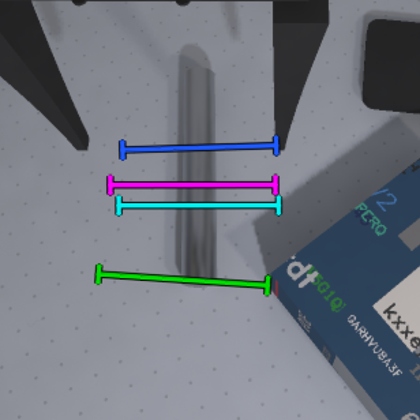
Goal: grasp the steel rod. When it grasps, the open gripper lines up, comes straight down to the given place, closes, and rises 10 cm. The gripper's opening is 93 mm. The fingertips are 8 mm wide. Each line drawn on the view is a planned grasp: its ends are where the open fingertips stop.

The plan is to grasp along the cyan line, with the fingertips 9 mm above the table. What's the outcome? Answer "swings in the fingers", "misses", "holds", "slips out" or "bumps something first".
holds
